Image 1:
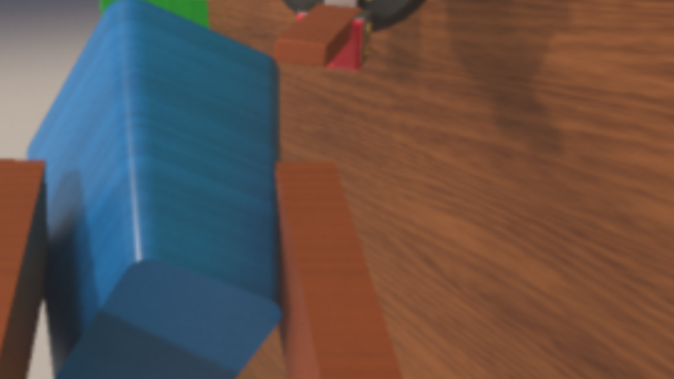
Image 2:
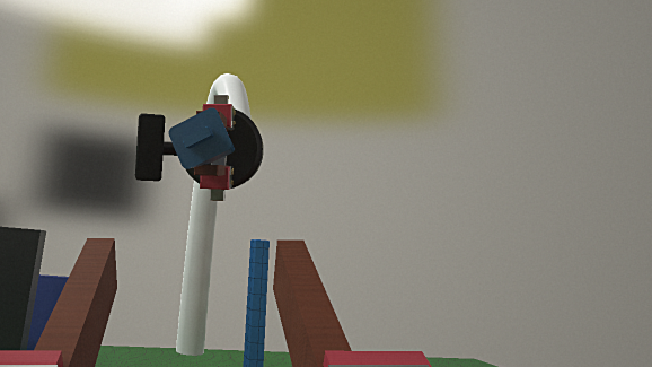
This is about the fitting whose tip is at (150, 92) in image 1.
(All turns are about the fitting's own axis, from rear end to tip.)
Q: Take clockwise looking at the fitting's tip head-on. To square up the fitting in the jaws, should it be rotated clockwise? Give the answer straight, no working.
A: yes
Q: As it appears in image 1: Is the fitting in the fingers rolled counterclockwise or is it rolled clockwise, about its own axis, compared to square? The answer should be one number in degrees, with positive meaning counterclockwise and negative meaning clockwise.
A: -27
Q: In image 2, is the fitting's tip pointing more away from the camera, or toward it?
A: toward
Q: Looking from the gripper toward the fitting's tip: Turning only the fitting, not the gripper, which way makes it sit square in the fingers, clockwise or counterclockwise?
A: counterclockwise
